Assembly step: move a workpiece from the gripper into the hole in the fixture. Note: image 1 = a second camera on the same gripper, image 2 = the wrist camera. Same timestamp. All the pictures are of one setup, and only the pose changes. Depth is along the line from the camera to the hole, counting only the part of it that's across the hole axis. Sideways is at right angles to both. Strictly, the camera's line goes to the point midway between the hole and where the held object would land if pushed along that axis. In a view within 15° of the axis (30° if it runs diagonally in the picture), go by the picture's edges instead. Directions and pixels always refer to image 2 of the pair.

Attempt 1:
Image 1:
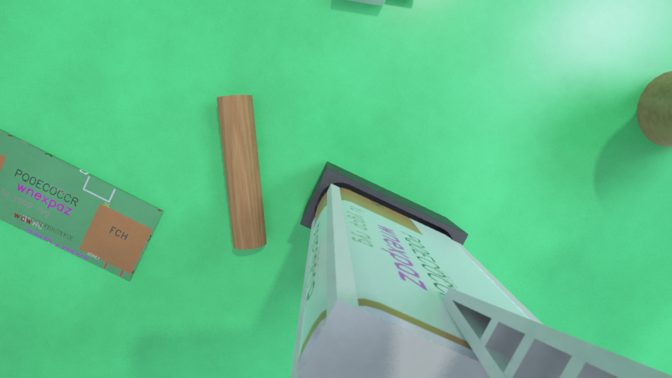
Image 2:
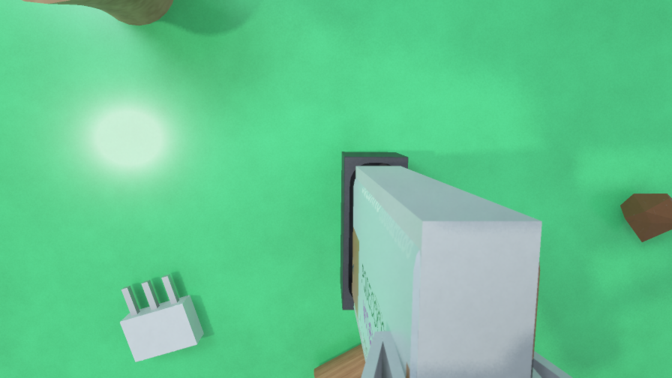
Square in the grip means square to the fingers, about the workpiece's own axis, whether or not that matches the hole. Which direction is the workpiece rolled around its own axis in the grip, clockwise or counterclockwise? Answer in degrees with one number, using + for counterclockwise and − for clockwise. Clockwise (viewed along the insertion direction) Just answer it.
0
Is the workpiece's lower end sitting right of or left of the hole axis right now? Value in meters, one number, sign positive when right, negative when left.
0.0003
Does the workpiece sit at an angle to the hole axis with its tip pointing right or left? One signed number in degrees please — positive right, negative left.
-2
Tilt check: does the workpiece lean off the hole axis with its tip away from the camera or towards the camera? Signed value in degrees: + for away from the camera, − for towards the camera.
0
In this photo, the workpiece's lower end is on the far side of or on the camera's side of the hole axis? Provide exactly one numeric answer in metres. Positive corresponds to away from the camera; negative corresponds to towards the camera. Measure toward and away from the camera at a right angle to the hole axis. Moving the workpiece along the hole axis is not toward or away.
0.0003
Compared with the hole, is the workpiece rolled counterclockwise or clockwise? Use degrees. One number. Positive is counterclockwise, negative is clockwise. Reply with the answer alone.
0
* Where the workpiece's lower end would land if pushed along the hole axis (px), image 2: (375, 235)

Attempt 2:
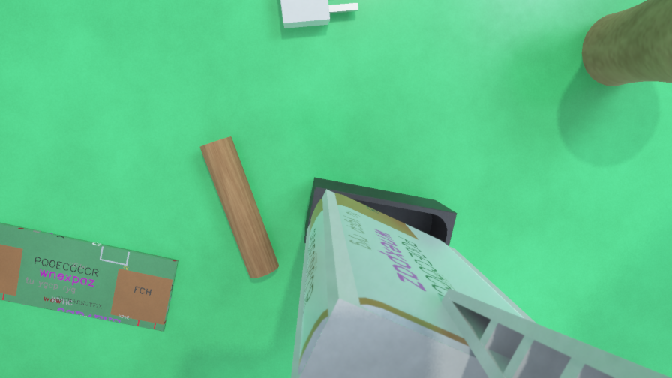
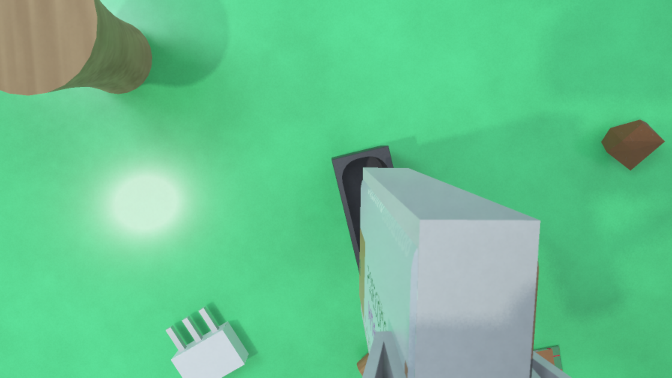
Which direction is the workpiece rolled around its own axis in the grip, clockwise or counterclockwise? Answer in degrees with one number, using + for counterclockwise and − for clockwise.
0
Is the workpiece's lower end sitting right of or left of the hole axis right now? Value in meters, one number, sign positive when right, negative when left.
0.0010
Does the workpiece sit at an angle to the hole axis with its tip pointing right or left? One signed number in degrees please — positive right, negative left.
0
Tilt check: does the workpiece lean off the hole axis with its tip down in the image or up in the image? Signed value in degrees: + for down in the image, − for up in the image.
-1
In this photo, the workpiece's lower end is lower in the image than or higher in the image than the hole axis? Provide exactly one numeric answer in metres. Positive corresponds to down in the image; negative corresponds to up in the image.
0.0040
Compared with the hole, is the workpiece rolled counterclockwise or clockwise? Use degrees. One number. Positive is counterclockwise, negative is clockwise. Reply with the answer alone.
-14
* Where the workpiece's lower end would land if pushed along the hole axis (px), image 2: (378, 231)

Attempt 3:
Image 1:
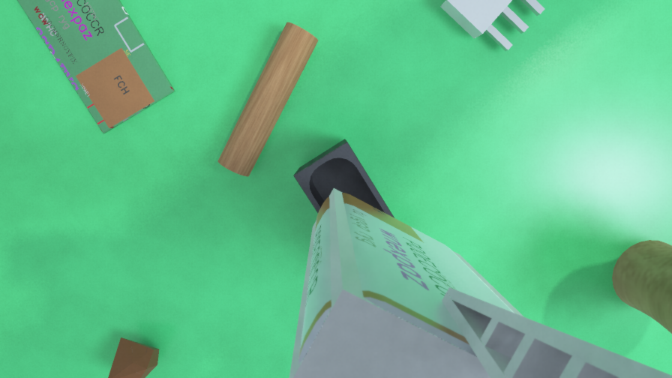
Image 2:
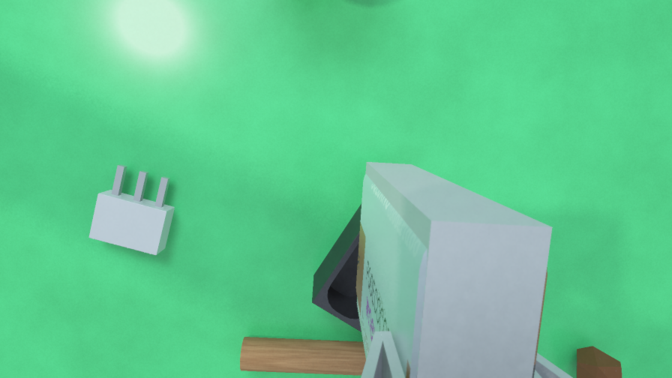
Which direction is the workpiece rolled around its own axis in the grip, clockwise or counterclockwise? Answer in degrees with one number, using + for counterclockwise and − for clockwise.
-3
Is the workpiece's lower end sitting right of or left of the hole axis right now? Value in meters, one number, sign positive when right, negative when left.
0.0057
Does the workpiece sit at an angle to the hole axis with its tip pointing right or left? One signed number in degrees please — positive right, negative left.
0
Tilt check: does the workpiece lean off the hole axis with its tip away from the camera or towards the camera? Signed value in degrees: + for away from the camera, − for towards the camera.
1
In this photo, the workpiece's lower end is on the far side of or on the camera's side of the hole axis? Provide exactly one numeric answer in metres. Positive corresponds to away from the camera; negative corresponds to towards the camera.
-0.0106
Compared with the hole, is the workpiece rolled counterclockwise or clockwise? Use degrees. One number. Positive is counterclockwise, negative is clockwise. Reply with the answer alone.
30
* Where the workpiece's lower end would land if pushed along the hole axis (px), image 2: (381, 232)

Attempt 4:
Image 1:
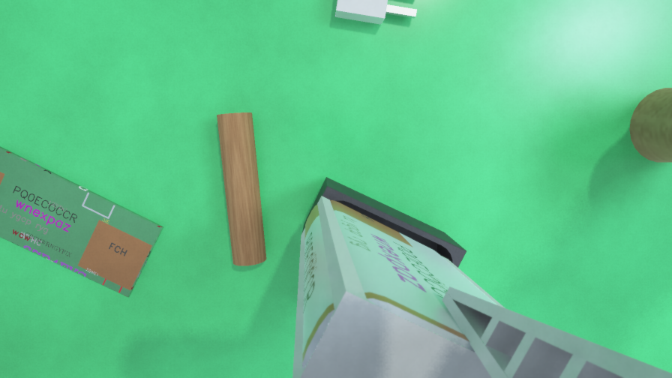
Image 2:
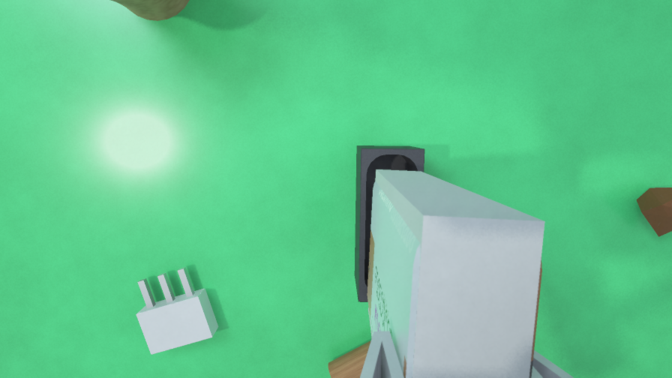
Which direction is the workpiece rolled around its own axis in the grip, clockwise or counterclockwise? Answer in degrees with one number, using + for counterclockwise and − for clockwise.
-2
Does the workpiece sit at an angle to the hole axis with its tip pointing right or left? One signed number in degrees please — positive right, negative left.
1
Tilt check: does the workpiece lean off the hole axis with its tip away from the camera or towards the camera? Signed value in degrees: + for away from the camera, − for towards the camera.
2
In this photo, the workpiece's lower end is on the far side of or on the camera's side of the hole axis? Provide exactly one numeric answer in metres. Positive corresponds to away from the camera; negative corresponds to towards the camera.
0.0056
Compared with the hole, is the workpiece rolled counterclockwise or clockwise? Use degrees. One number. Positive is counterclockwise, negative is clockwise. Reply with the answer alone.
-2
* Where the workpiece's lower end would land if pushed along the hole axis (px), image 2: (392, 239)

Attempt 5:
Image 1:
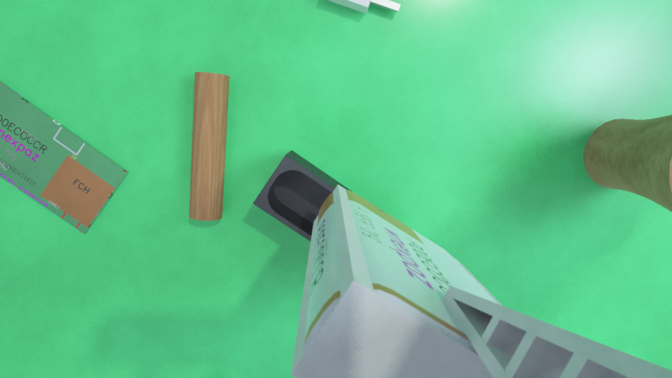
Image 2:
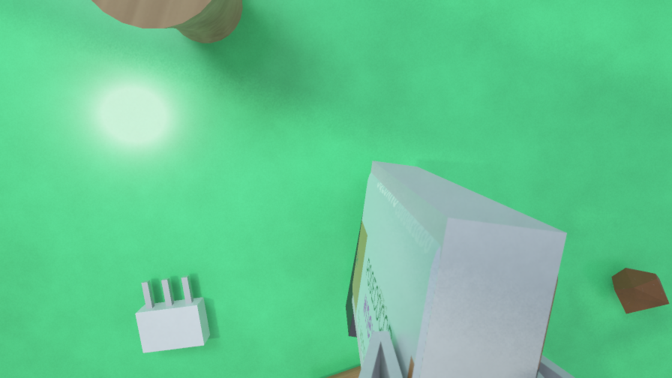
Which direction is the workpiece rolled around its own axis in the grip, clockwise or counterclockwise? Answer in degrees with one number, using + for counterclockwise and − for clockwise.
-7
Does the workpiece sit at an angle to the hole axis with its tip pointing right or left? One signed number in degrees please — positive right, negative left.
0
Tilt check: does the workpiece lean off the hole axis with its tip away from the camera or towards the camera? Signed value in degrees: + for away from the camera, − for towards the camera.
0
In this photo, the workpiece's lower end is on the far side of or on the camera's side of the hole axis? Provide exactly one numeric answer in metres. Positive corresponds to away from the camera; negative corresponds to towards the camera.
-0.0254
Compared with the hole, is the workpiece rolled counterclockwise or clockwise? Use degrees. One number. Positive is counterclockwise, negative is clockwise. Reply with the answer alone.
2
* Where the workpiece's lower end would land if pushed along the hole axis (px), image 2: (378, 226)
